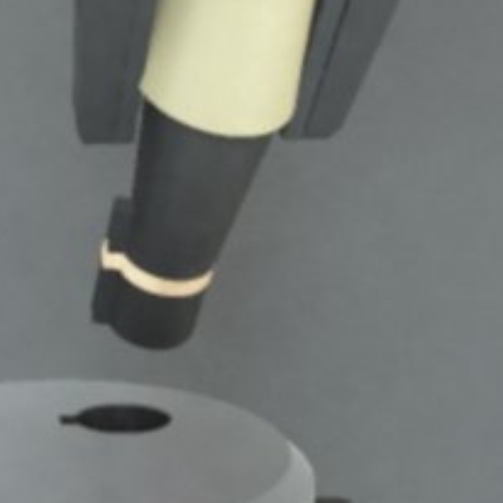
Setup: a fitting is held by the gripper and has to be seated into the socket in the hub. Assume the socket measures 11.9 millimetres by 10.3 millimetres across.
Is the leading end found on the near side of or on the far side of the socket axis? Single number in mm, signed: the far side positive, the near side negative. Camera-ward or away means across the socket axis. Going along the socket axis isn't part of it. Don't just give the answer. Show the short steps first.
Leading end at (148, 322), socket at (122, 418)
Gap along the axis ≈ 10.0 mm
Pushed straight in, it lands at (148, 408)
Its miss has a component of 10.4 px to the far side
Scale that way ≈ 2.74 px/mm
Offset = 10.4 / 2.74 = 3.8 mm
Answer: 3.8
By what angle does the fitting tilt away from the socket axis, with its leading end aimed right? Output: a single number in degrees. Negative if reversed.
-11
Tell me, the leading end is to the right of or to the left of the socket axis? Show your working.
Leading end at (148, 322), socket at (122, 418)
Gap along the axis ≈ 10.0 mm
Pushed straight in, it lands at (148, 408)
Its miss has a component of 25.3 px right
Scale that way ≈ 8.97 px/mm
Offset = 25.3 / 8.97 = 2.8 mm
Answer: right
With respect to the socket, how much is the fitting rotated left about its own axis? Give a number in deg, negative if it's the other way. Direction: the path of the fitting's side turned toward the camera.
1
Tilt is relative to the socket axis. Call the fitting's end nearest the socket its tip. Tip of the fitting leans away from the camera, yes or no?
Yes
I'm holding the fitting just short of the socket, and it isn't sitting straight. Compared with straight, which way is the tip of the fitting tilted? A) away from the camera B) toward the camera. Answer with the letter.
A
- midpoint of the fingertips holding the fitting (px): (203, 129)
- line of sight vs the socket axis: 72°
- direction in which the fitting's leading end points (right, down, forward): [-0.13, 0.75, 0.65]
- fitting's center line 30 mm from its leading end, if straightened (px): (151, 43)
